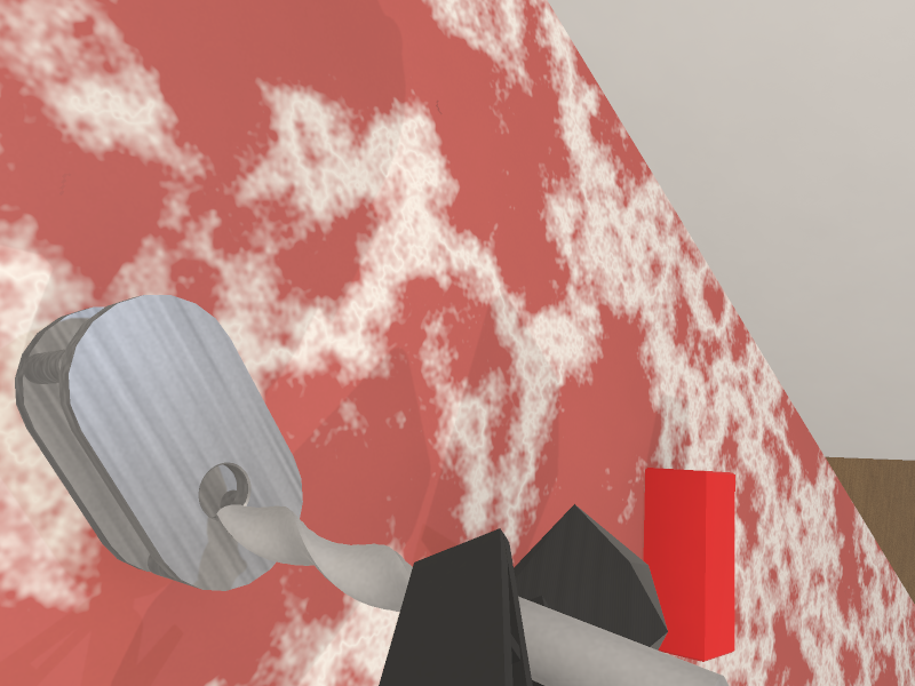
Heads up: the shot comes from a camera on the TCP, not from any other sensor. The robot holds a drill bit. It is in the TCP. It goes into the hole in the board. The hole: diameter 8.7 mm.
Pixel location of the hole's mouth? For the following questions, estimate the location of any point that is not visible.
(225, 491)

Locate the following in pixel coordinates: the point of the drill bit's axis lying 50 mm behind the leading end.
(497, 625)

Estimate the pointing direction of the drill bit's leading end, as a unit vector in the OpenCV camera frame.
[-0.81, -0.14, 0.56]

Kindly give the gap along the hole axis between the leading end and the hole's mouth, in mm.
1.0 mm

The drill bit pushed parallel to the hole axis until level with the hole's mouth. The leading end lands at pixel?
(233, 515)

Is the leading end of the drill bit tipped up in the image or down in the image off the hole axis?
Up

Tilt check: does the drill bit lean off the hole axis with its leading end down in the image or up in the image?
Up

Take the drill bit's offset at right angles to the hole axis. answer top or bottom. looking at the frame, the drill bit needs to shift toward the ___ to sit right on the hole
top

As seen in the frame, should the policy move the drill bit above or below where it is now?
Above

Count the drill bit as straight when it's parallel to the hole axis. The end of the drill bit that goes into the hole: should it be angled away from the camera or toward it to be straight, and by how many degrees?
Away from the camera, 11.7°

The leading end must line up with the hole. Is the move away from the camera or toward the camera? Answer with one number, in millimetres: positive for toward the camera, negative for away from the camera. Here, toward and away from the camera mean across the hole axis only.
2.3
